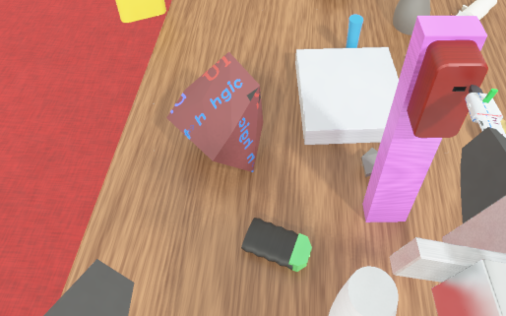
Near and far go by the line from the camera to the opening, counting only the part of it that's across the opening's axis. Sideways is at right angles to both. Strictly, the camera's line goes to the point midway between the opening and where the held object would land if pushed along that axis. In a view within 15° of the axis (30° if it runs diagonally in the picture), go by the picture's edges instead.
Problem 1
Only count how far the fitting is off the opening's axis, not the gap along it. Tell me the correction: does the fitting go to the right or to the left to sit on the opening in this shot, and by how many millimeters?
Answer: To the left, 6.2 millimeters
